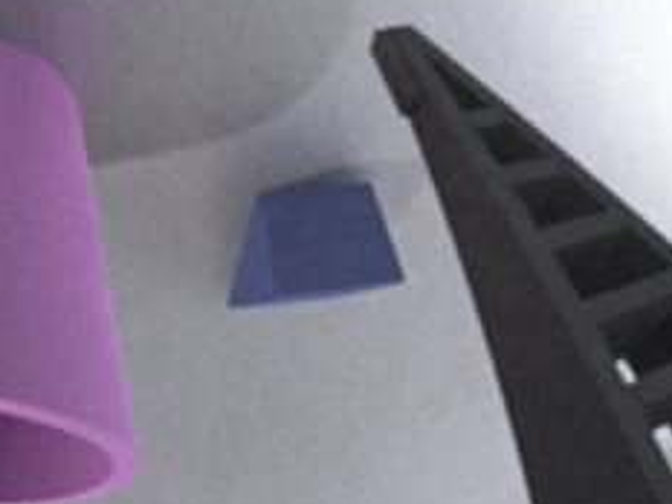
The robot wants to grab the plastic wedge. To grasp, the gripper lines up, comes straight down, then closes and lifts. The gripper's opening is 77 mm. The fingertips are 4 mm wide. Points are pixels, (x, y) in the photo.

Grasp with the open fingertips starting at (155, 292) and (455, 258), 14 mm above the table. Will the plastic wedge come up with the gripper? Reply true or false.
true
